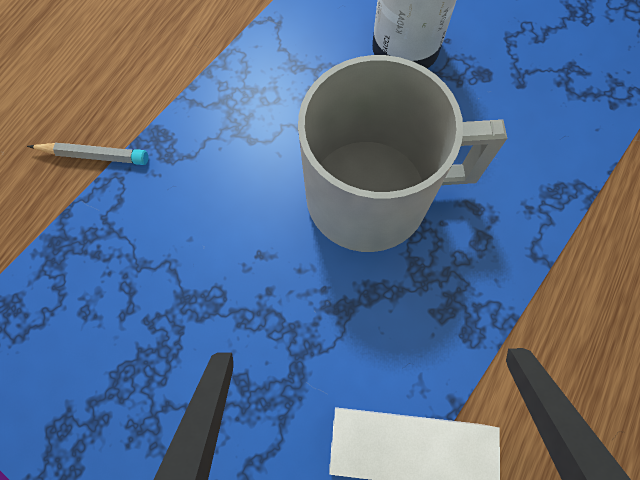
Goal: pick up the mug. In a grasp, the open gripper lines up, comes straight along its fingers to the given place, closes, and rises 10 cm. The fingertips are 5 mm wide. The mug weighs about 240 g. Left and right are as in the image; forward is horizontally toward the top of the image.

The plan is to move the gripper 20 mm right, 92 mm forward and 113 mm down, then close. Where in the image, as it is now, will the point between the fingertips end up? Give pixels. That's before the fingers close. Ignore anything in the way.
[384, 195]

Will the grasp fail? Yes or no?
Yes

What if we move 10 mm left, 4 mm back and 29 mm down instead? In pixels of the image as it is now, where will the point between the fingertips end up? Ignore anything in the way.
[329, 378]

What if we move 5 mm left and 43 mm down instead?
[344, 366]
